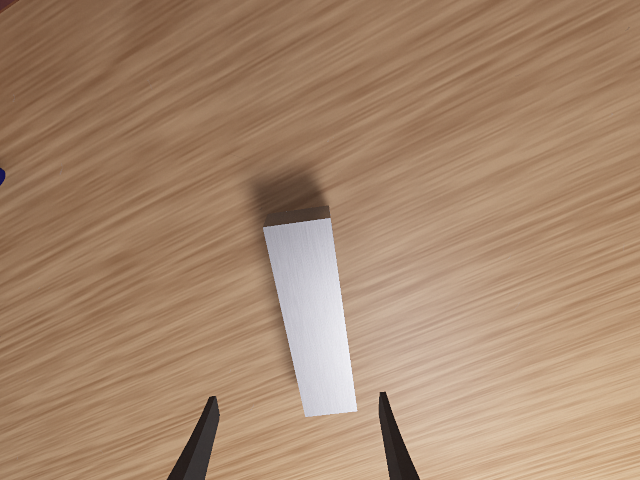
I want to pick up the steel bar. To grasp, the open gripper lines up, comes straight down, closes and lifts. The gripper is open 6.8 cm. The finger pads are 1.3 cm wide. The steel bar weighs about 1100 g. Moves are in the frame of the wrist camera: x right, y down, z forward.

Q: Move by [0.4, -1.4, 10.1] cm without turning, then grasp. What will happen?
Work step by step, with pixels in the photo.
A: Open fingertips: [264, 318] and [360, 316]
Their height above the table: 0.6 cm
Way in: clear.
The fingers overlap it by 1.7 cm from their tips.
Width at the pads: 4.1 cm
Once gripped, the pads press on it about 5° from head-on.
Weight: about 1100 g
Center of mass: [316, 320], 0.2 cm horizontally from the middle of where it's gripped
The pads can hold that.
Answer: It's held firmly, and lifts cleanly.

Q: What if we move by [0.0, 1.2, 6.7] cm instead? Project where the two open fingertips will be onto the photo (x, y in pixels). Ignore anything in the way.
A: [249, 373] and [360, 370]

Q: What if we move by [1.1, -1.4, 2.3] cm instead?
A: [254, 355] and [394, 351]

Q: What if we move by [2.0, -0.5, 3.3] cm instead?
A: [276, 364] and [407, 361]

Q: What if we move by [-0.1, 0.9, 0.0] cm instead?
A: [215, 426] and [376, 422]
